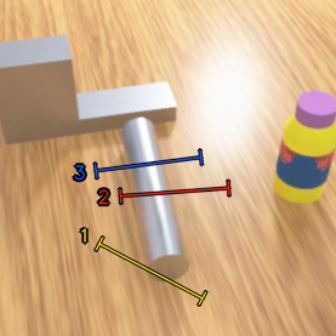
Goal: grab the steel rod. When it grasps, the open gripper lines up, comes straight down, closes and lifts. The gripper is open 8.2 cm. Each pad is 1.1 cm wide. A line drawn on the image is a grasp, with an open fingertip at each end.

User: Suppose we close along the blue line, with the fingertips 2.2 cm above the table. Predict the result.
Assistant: It slips out of the fingers as they lift.
